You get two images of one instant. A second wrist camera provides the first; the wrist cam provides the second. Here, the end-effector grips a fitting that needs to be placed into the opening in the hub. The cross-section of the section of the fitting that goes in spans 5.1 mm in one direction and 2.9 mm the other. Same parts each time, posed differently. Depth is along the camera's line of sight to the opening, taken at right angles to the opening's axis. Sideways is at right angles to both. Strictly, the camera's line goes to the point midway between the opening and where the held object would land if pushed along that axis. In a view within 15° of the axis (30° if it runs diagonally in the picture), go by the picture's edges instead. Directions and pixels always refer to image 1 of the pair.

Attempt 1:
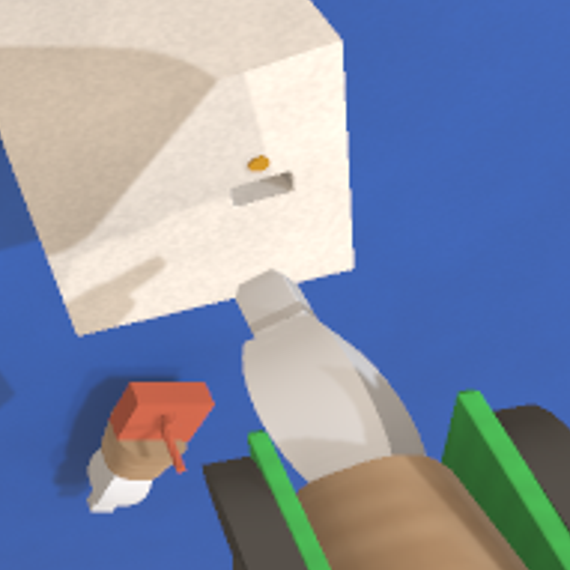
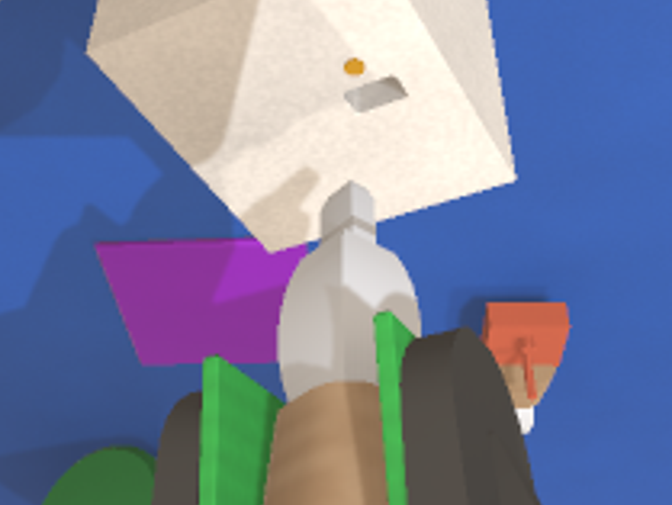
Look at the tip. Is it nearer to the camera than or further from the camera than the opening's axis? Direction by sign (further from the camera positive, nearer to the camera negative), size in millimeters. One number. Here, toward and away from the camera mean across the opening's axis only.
0.8

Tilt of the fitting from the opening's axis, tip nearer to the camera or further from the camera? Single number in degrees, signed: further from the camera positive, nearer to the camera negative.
0

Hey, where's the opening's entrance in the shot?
[262, 190]

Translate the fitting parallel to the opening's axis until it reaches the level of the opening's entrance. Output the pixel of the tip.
[221, 210]

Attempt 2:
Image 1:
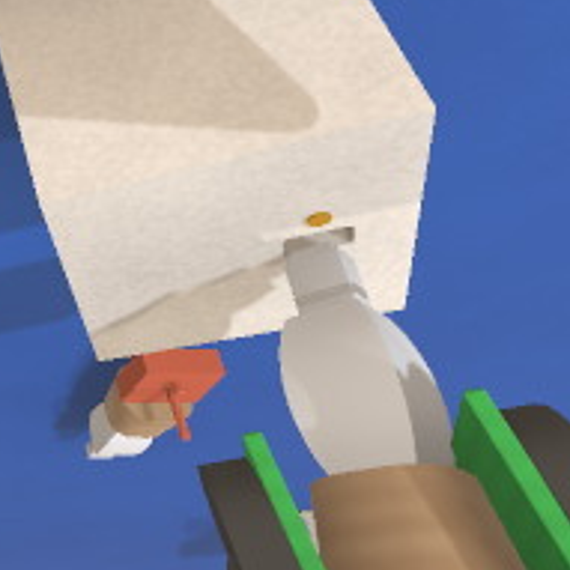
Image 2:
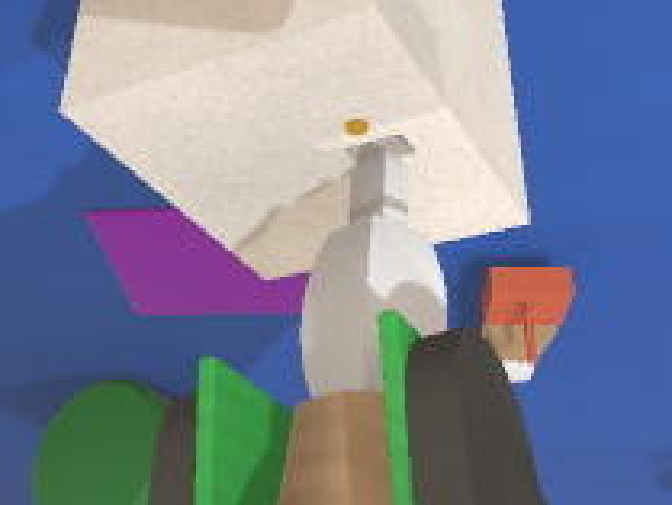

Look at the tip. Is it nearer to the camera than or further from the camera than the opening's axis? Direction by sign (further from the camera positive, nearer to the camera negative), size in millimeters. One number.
1.0

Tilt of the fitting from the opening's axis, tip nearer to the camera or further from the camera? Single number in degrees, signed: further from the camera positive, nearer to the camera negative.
-1

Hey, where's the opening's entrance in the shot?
[318, 241]

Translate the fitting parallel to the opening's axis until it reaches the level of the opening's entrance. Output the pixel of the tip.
[313, 248]

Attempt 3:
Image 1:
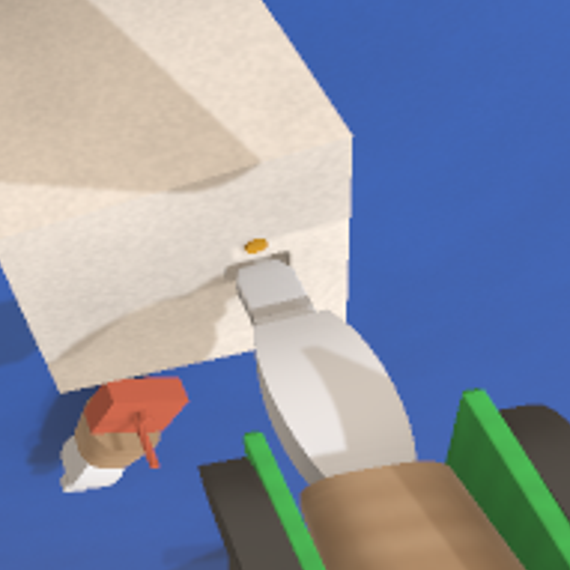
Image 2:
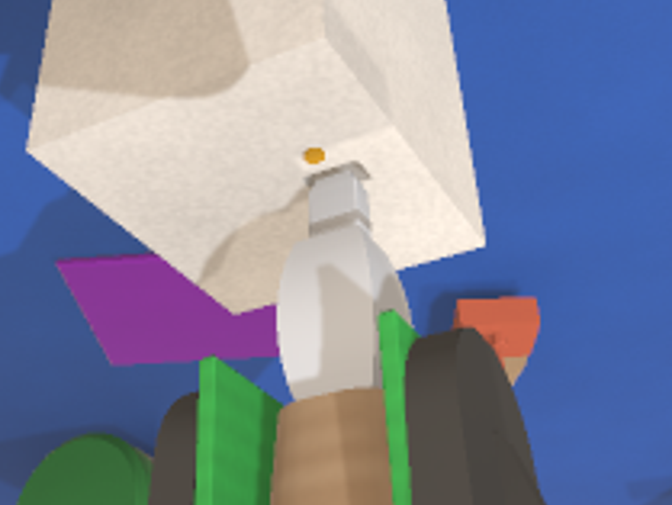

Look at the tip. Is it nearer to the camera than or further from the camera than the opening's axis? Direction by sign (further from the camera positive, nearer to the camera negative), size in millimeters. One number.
0.0

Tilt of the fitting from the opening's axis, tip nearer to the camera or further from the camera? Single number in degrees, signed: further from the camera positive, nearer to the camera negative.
0

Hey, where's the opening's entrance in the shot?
[257, 267]

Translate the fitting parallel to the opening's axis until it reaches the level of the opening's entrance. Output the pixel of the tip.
[257, 267]

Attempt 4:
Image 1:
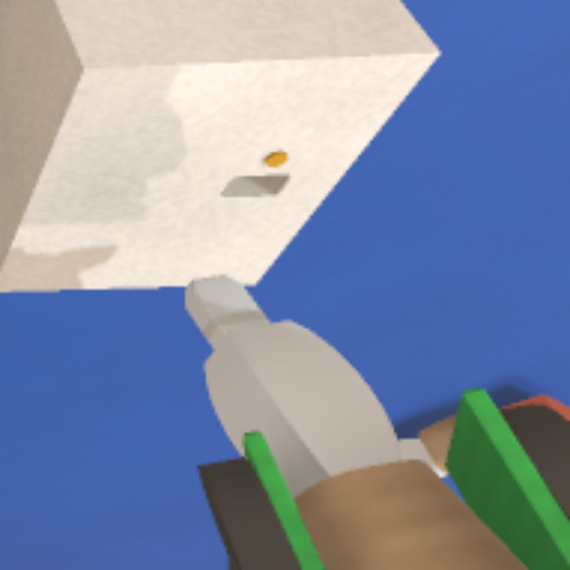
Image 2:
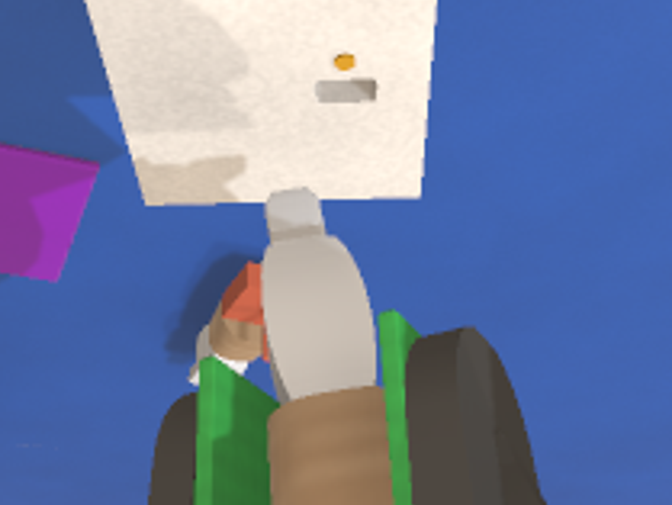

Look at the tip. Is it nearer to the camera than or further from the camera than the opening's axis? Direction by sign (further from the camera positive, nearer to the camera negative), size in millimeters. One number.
1.4

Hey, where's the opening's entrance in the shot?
[254, 187]

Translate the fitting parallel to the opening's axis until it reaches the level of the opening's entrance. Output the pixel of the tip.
[176, 221]

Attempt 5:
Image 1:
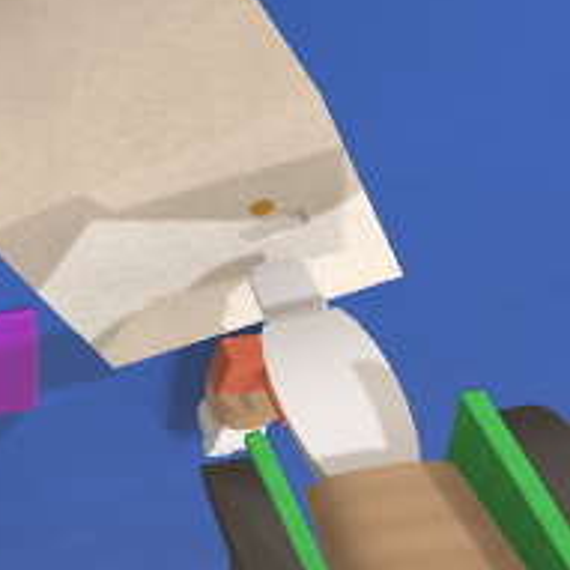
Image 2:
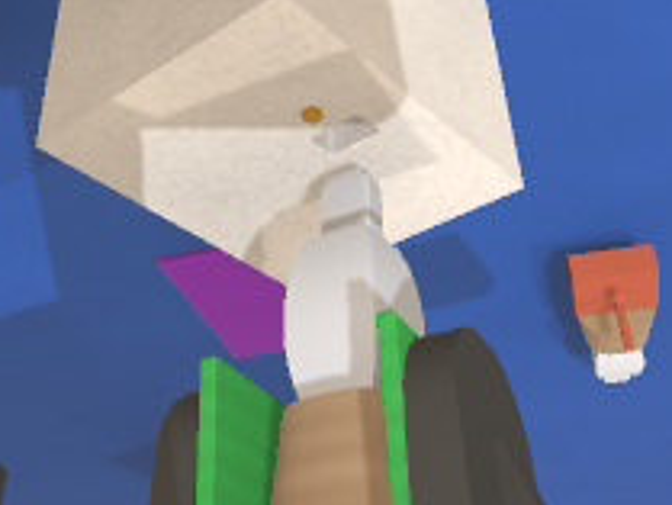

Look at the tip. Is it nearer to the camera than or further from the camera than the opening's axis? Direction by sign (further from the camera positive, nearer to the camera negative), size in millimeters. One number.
3.0

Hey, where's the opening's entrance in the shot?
[273, 227]

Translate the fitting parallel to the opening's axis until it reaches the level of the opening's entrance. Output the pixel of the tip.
[262, 247]
